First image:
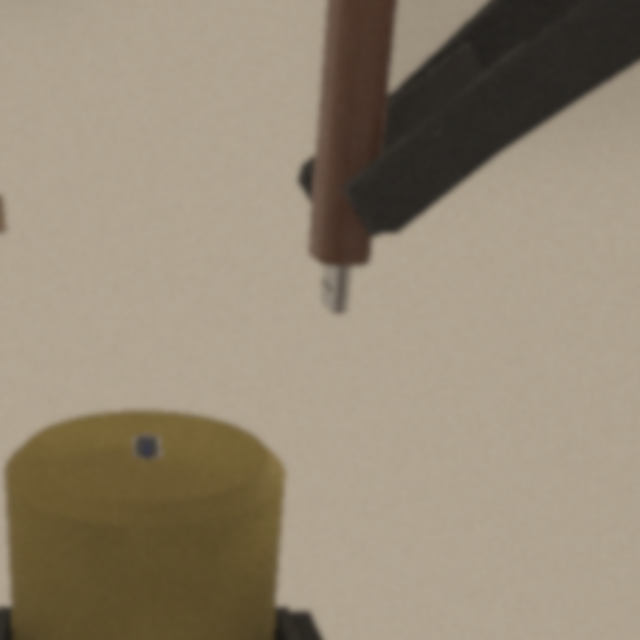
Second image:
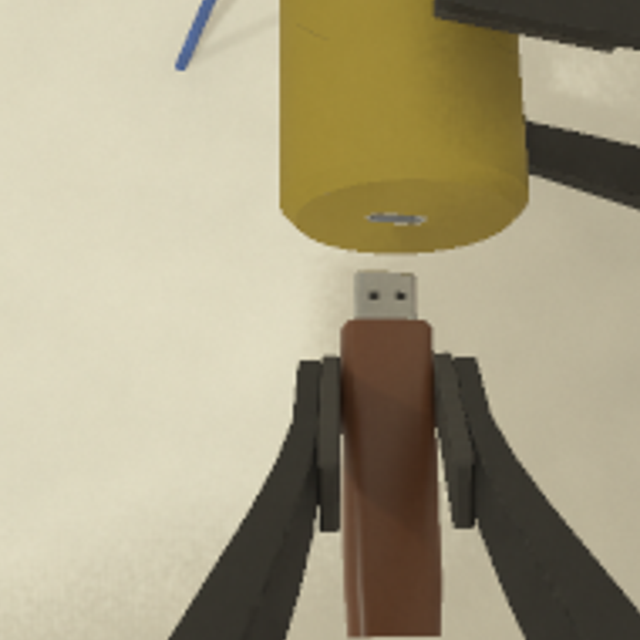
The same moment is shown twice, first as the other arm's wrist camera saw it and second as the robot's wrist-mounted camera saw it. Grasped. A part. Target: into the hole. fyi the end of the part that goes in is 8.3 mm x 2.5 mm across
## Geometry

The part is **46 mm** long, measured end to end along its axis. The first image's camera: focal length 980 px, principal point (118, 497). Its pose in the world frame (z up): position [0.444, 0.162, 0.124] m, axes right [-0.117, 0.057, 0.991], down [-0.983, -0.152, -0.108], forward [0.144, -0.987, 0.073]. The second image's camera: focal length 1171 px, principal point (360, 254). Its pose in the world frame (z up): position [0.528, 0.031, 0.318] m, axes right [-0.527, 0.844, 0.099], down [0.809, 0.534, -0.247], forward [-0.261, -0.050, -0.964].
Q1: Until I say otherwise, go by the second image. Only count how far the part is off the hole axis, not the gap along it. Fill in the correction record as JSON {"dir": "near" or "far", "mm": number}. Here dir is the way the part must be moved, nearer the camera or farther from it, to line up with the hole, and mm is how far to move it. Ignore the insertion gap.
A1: {"dir": "far", "mm": 28.3}

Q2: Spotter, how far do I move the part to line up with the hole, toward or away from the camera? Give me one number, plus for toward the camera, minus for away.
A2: -28.3 mm

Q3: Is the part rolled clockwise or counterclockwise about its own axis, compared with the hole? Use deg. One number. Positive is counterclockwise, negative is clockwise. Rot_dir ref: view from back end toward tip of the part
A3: 2

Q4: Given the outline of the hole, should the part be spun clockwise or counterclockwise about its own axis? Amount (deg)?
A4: clockwise, 2°

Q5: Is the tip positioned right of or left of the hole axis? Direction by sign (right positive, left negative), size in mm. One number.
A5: -1.9

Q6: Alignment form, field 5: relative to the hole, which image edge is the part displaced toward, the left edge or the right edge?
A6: Left edge

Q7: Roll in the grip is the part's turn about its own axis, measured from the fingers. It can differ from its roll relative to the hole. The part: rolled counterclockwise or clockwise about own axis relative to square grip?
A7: clockwise

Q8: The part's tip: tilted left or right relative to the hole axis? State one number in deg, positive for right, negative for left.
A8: 0
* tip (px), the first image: (333, 308)
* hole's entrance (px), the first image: (147, 446)
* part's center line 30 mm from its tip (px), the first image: (353, 82)
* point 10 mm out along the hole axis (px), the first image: (148, 379)
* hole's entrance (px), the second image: (396, 218)
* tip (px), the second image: (384, 274)
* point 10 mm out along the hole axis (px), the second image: (398, 278)
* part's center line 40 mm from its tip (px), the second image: (392, 588)
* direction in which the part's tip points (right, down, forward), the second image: [-0.02, -0.95, 0.31]
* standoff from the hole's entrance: 18.0 mm
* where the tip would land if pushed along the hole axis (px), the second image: (381, 148)
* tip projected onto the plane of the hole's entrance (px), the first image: (323, 425)

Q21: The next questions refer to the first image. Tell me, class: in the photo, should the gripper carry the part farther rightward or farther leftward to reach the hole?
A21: It should carry it farther leftward.

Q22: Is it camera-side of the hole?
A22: No.
